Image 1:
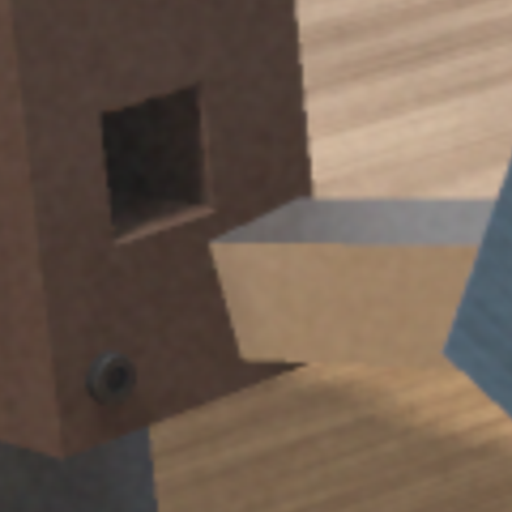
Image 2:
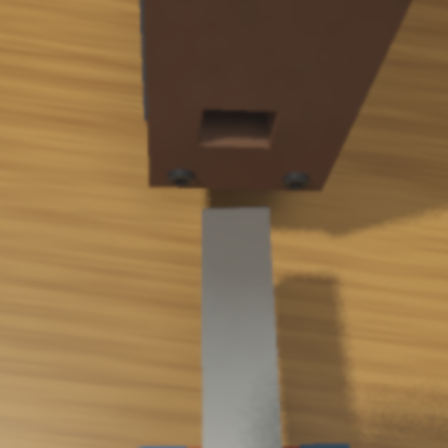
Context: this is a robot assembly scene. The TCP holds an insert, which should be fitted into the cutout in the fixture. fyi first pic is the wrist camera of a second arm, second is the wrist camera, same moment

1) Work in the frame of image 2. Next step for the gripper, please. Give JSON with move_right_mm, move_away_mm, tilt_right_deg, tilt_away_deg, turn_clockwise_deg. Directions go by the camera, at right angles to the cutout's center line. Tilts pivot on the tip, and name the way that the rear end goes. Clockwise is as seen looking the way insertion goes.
{"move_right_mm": 0.5, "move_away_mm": -8.4, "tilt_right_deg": -1, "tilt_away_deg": 8, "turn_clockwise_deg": 6}
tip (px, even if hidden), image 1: [265, 278]
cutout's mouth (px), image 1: [158, 163]
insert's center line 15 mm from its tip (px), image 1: [391, 281]
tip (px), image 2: [235, 222]
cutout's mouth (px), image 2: [237, 129]
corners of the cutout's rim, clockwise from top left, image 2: [203, 110], [278, 112], [268, 147], [199, 144]
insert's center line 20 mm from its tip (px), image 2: [239, 343]
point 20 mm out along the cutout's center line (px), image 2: [239, 255]
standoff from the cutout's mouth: 11.7 mm
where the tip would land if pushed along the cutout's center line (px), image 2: [234, 154]
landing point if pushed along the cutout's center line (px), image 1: [171, 257]

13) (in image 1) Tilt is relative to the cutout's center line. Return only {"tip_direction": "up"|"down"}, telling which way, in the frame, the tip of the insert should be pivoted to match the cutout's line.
{"tip_direction": "up"}

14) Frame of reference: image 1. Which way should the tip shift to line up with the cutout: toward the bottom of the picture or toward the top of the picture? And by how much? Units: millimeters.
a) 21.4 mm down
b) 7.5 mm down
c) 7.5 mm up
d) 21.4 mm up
c

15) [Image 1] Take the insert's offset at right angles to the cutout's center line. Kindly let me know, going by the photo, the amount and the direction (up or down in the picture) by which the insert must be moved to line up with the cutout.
Up, 7.5 mm
